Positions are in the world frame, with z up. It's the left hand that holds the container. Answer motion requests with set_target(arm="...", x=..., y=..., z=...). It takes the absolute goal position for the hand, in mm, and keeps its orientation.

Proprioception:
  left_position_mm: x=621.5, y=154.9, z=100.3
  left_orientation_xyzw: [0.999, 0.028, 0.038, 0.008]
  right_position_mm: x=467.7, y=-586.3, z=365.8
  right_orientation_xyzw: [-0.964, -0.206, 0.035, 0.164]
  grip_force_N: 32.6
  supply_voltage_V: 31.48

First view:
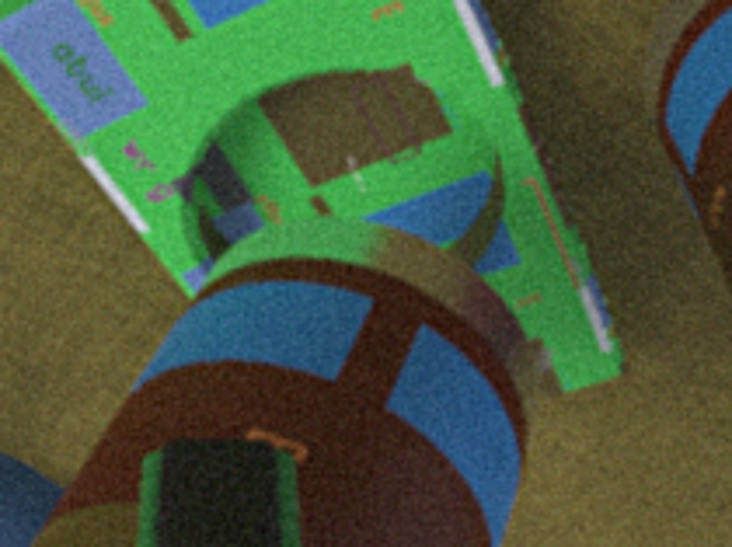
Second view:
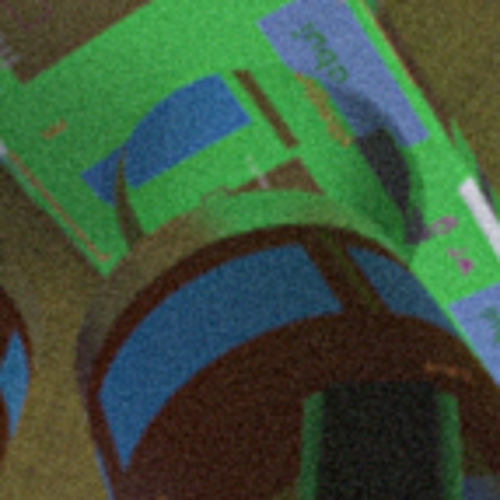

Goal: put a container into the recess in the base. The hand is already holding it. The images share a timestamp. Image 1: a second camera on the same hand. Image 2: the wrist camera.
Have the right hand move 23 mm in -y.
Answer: set_target(arm="right", x=467.7, y=-609.3, z=365.8)
